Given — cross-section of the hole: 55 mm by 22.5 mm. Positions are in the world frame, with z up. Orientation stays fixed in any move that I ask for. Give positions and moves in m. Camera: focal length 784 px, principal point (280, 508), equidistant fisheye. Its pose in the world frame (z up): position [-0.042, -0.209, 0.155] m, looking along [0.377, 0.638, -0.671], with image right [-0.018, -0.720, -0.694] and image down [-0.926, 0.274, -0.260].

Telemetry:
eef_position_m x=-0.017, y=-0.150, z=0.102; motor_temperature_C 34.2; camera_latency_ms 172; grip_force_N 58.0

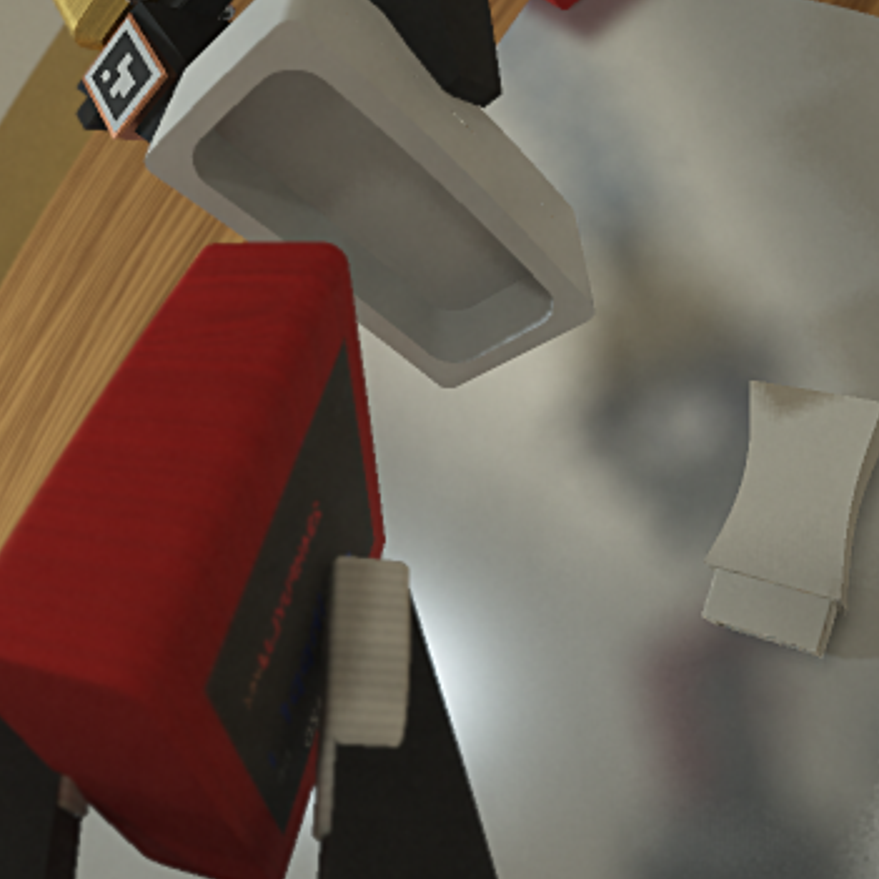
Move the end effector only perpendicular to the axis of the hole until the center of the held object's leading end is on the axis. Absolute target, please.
x=-0.017, y=-0.162, z=0.103

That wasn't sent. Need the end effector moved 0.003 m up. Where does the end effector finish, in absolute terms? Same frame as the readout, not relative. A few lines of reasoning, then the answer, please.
Now at x=-0.017, y=-0.150, z=0.102
Move by x=0.000, y=0.000, z=0.003
x: -0.017 + 0.000 = -0.017
y: -0.150 + 0.000 = -0.150
z: 0.102 + 0.003 = 0.105
Answer: x=-0.017, y=-0.150, z=0.105
